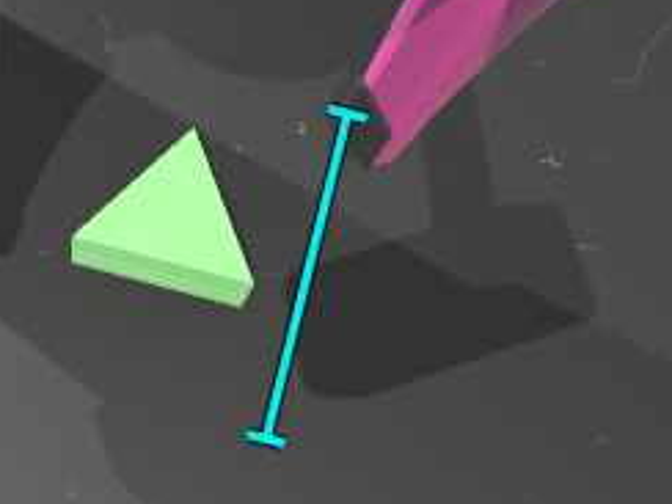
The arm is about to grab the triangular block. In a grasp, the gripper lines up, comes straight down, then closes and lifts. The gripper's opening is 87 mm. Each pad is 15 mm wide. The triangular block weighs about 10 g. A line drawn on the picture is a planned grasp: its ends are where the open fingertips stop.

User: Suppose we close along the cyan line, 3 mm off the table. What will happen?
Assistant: The fingers miss it, and close on air.
